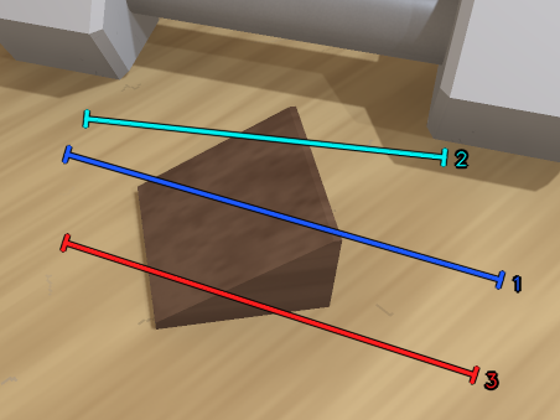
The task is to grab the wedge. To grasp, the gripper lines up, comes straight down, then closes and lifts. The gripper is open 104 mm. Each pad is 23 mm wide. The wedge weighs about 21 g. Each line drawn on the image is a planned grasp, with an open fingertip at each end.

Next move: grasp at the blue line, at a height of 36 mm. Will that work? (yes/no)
no
